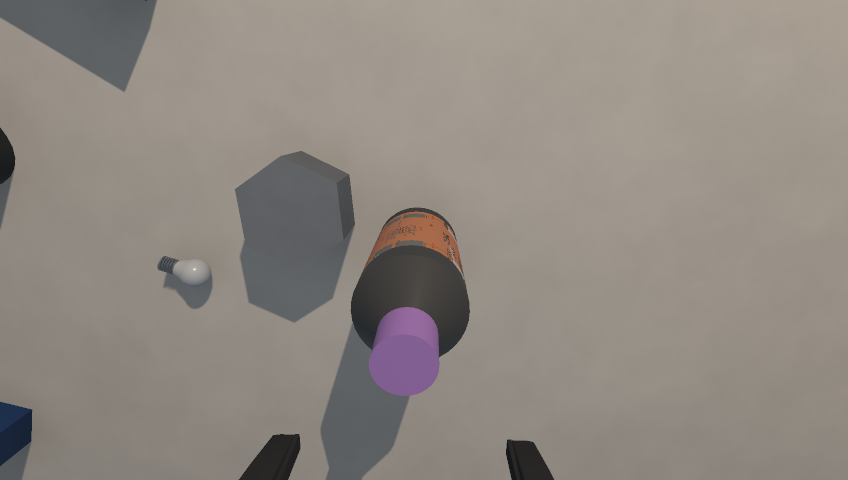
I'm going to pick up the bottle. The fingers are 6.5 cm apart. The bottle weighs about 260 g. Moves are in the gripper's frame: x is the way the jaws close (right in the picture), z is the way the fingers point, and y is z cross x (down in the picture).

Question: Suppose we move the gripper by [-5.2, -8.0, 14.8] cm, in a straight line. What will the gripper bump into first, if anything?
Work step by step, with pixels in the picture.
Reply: Path of the gripper's tip: [403, 443] to [333, 148]
Height above the table: 19.7 cm to 4.8 cm
Nothing is in the way.
Answer: Nothing

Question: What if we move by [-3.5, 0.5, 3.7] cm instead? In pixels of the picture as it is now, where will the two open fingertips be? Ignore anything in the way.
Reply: [243, 380] and [403, 384]
